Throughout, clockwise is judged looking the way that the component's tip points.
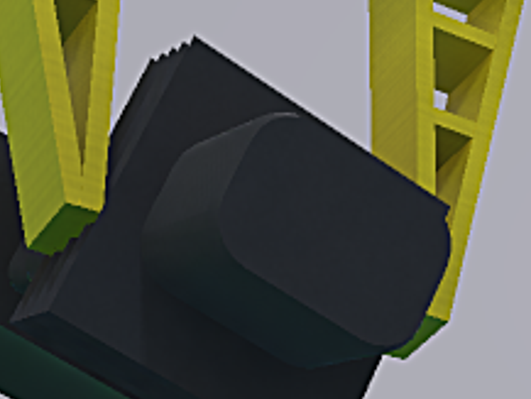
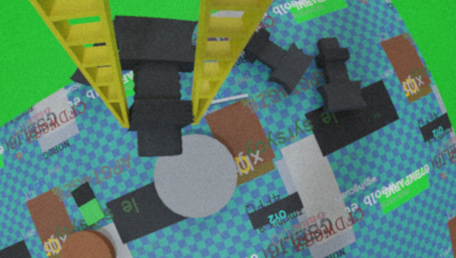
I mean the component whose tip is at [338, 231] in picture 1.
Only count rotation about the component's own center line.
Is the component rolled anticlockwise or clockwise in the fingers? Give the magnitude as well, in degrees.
anticlockwise, 14°
